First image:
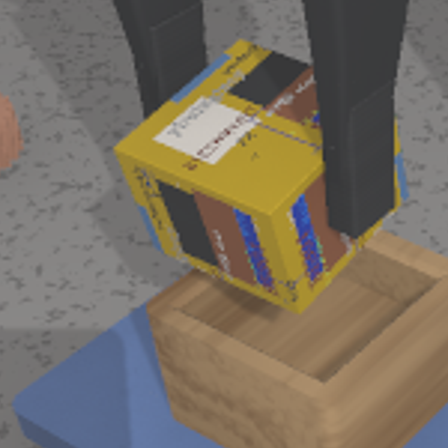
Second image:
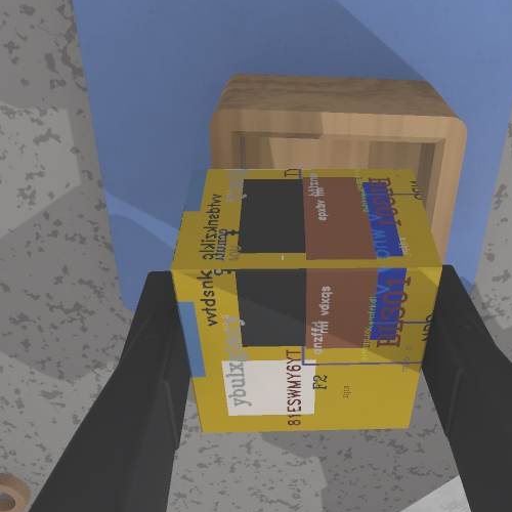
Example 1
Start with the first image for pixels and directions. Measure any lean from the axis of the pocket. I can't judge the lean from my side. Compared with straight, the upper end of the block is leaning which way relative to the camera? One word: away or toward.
toward
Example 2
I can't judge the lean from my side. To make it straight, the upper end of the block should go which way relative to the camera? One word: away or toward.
away
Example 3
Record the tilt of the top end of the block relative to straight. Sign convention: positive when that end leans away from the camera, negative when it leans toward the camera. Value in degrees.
-7°
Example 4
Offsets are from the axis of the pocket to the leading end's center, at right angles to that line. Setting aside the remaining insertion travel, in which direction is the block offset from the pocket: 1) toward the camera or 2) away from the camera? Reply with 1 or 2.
2
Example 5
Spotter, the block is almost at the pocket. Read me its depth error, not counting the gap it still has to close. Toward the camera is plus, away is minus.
-7.8 mm
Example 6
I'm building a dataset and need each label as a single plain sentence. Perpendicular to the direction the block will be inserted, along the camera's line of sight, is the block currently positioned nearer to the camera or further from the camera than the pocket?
It is positioned further from the camera.
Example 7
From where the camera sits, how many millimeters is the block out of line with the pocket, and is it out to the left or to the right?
5.1 mm, to the left
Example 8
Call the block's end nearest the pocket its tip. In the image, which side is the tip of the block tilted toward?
Right
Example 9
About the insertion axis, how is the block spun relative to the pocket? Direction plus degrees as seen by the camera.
CCW 2°
